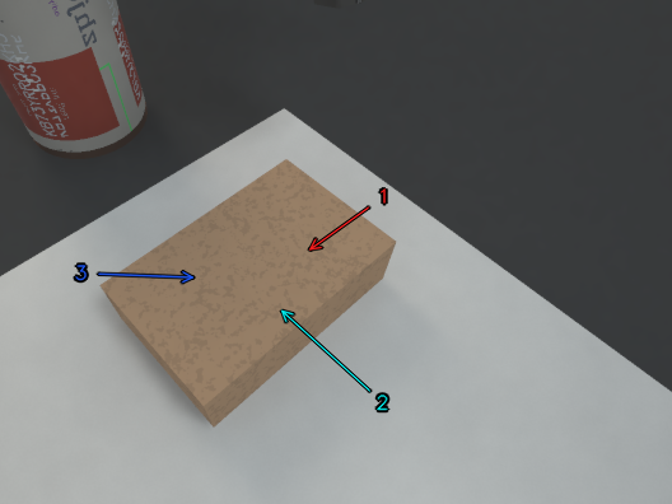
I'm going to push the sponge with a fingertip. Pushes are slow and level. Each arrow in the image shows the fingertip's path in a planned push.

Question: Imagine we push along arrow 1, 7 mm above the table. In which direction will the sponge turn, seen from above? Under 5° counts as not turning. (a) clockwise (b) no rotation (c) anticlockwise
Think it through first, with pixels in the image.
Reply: The push goes from (368, 207) to (310, 249).
In the image, it goes mostly left.
The center of mass is at (253, 281). Projected to the push's height, it's at (253, 289).
The push's line passes through the center of mass.
Pushing left, through the center of mass, slides it with almost no turn.
Answer: b
